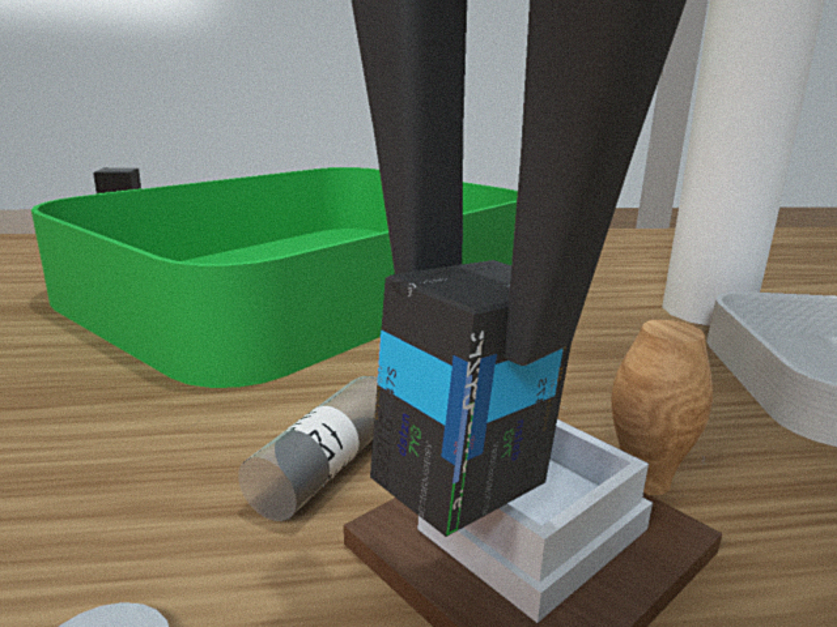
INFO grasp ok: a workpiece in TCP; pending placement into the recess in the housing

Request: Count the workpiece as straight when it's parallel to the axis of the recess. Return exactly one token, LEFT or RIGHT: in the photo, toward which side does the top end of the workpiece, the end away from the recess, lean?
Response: RIGHT
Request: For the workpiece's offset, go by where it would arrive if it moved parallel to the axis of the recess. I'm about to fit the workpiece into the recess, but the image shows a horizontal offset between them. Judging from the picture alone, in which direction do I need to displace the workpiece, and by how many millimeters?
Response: Right, 18.4 mm.
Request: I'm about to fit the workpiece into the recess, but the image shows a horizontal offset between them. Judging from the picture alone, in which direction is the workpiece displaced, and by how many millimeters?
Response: Left, 18.4 mm.
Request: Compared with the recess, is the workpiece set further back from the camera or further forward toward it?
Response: Further forward
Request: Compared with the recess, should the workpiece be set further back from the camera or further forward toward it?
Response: Further back
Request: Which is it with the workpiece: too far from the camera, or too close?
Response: Too close to the camera, 22.7 mm.
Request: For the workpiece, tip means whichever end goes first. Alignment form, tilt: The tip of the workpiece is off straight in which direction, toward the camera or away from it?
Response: The tip is off straight by 3° toward the camera.
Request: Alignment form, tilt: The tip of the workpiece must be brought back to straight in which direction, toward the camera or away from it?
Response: The tip must be brought back 3° away from the camera.
